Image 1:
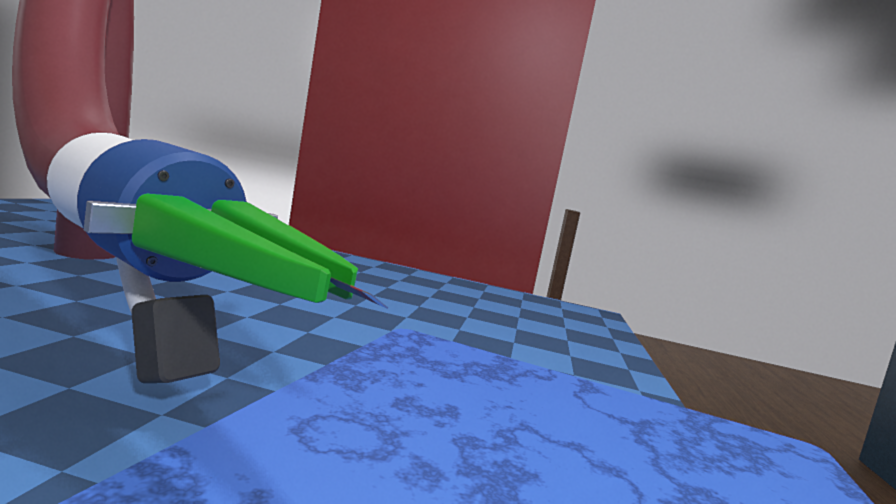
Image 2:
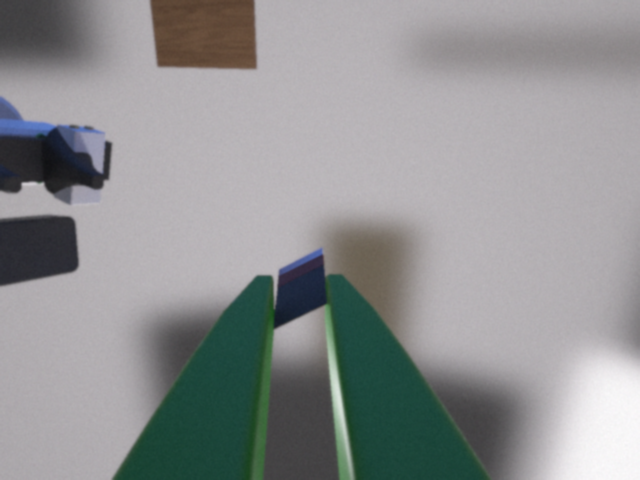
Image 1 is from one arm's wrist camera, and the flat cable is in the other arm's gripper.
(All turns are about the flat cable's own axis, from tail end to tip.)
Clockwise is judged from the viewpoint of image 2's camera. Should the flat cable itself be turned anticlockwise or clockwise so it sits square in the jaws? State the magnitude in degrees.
29 degrees clockwise

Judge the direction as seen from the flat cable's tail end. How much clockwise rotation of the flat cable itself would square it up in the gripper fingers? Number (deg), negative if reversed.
29
